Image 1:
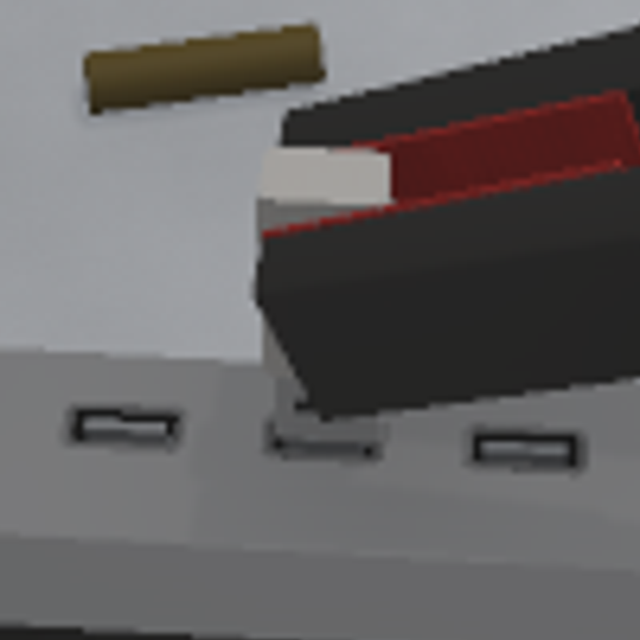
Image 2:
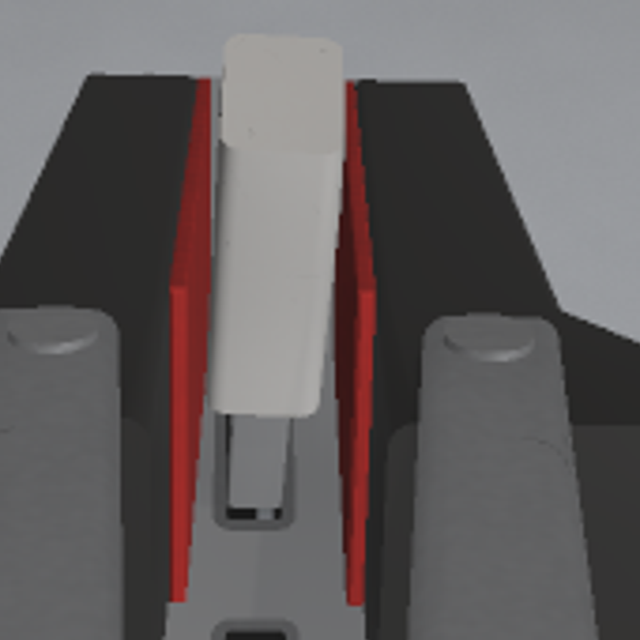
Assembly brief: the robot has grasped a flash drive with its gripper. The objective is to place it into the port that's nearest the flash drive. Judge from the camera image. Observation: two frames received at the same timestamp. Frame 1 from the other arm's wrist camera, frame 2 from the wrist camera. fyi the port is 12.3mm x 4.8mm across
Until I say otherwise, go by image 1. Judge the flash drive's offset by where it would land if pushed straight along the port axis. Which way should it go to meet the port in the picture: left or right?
Left
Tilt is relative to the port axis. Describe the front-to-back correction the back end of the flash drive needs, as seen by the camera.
Leaning toward the camera
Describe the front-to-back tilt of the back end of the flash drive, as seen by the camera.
Leaning away from the camera
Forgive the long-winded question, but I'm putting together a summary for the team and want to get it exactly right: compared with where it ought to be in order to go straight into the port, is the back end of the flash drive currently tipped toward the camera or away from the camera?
Away
